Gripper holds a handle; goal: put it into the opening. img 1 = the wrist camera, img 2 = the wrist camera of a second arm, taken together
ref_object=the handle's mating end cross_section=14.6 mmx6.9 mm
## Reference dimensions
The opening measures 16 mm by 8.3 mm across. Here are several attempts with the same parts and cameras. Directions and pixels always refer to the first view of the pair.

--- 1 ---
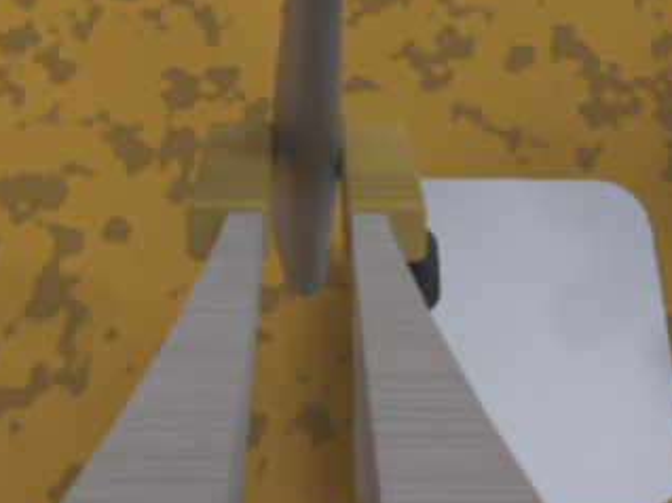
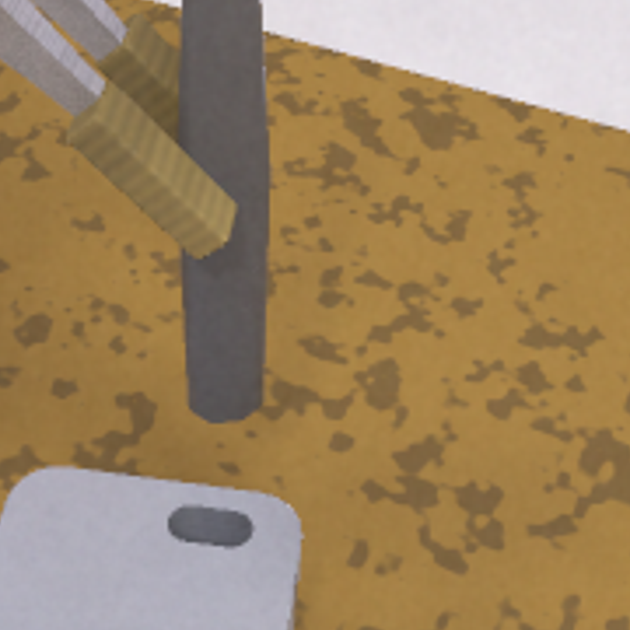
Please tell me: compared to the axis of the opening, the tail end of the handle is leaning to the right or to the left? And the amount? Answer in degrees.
1 deg right
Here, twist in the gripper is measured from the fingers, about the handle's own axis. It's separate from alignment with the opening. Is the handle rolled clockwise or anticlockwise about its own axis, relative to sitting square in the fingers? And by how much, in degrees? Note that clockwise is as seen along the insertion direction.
18 deg anticlockwise
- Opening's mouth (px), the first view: (417, 268)
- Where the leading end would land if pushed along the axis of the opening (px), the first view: (297, 271)

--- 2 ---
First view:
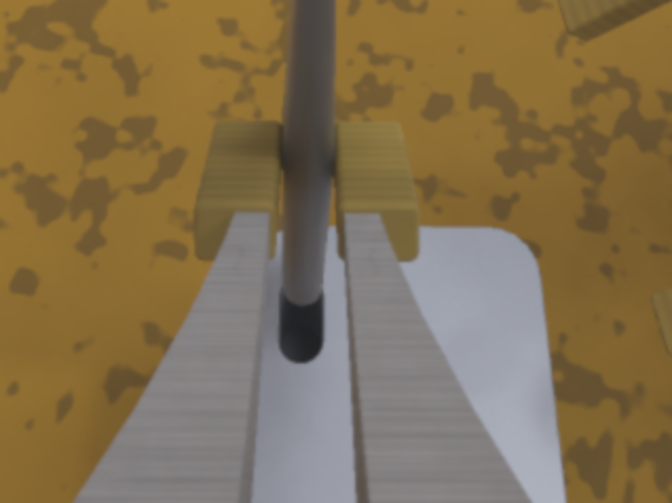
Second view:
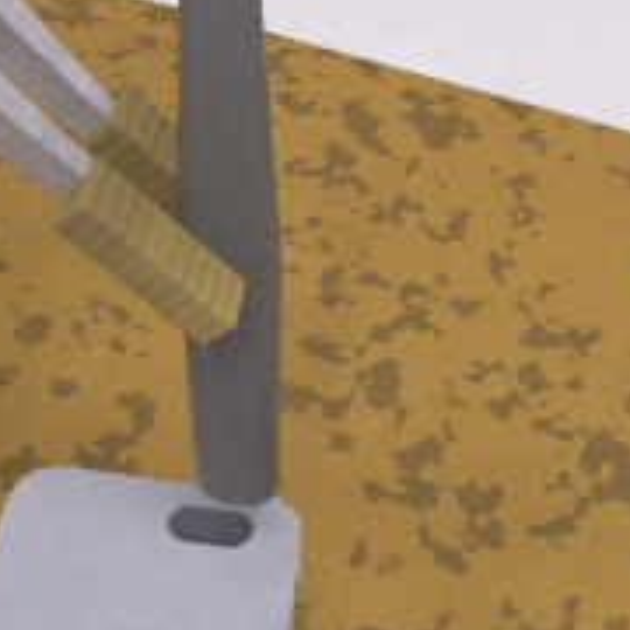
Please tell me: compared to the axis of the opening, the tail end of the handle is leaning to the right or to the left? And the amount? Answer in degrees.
1 deg right
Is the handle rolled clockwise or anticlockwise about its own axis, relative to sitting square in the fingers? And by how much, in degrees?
1 deg anticlockwise
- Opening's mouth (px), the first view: (301, 317)
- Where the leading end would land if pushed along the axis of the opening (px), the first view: (302, 288)

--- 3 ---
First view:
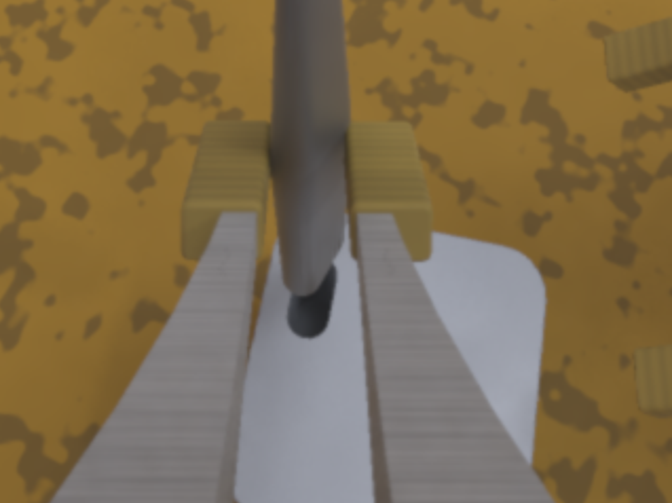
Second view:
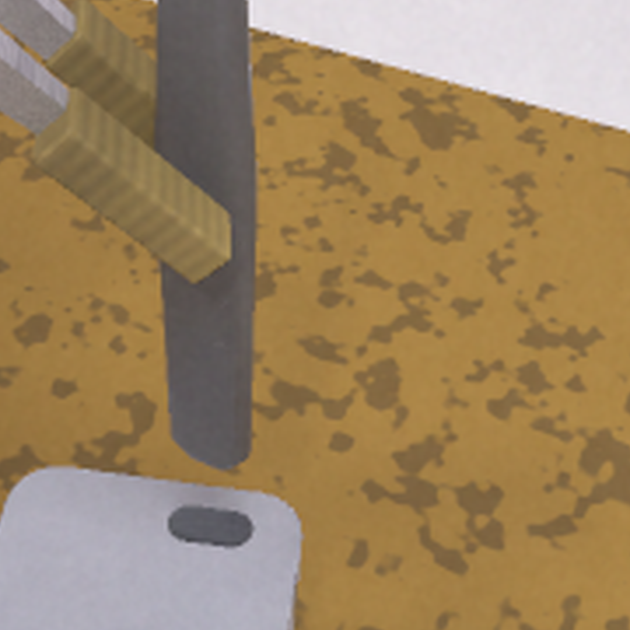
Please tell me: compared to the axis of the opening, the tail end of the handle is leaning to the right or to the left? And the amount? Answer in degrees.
1 deg left
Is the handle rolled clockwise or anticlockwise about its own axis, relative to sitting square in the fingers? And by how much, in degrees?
30 deg clockwise
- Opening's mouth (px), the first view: (312, 295)
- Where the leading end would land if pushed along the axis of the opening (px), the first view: (312, 293)

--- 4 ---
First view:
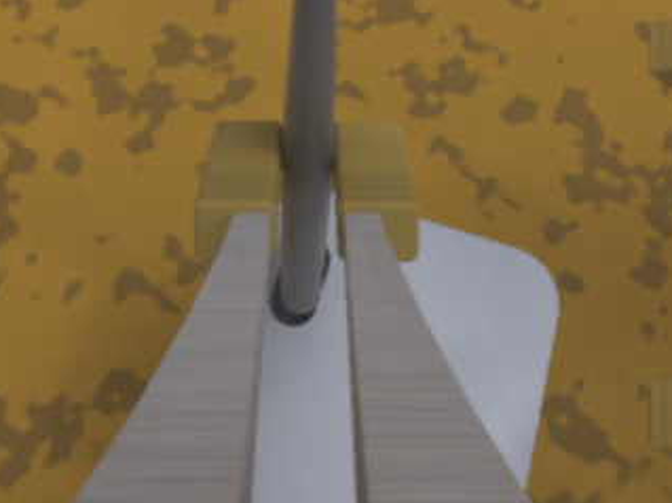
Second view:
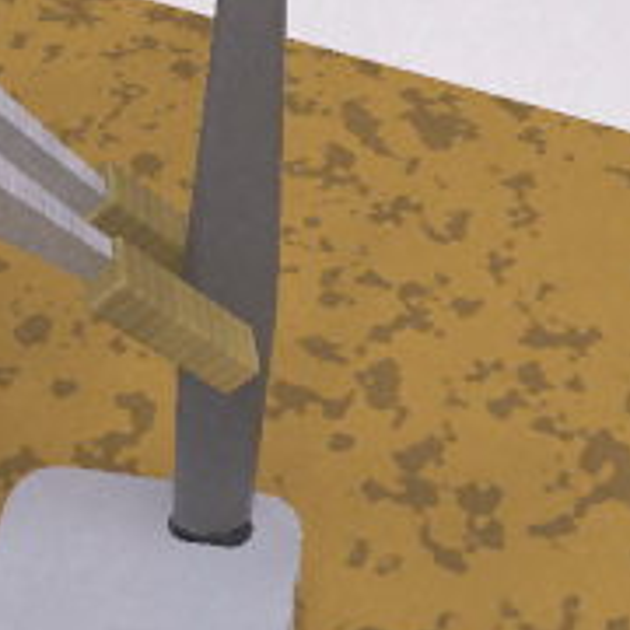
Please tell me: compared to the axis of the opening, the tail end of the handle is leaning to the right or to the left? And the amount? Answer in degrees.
1 deg right
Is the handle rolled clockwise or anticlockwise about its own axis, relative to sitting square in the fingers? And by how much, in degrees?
0 deg
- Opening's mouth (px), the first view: (300, 280)
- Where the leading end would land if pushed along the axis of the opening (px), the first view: (301, 278)

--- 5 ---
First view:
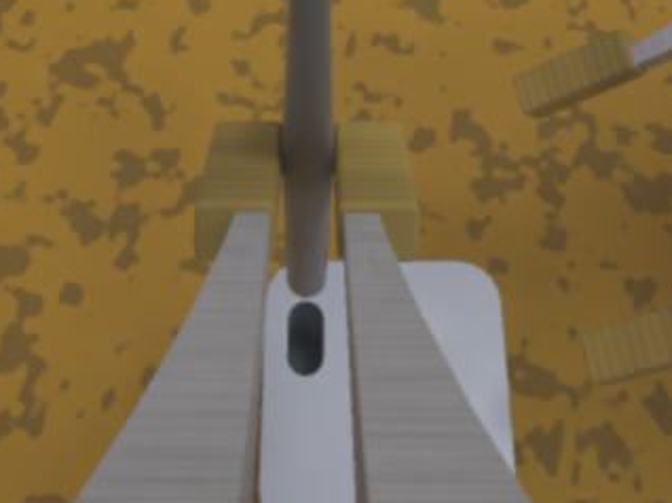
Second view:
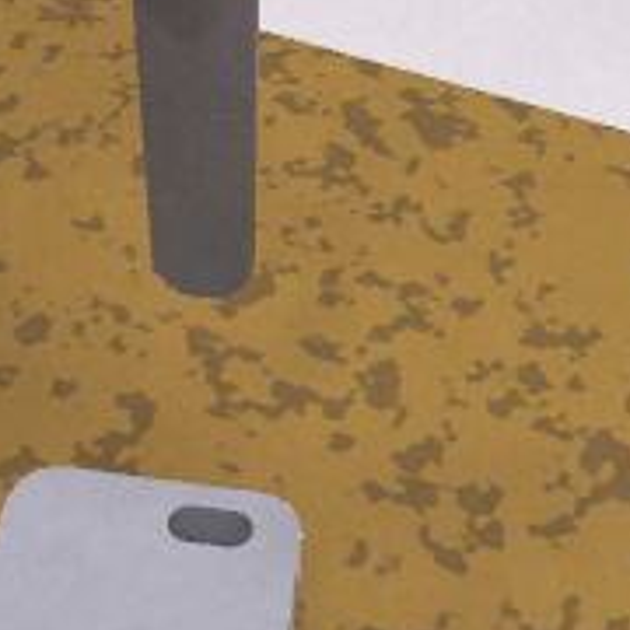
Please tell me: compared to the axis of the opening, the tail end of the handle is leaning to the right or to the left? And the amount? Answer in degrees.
0 deg
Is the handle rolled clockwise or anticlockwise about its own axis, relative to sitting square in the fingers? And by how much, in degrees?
0 deg
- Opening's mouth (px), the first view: (305, 337)
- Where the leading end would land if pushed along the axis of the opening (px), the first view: (305, 337)
